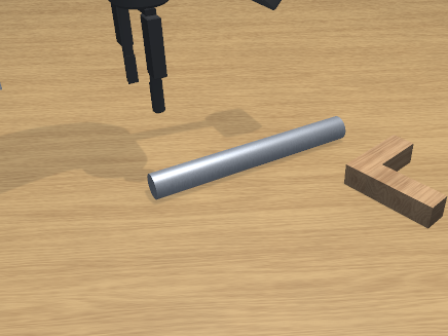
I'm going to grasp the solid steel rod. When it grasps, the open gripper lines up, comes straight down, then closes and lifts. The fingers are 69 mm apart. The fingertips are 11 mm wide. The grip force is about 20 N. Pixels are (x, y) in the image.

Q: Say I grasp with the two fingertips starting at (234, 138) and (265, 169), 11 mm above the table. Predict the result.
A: It's held firmly, and lifts cleanly.
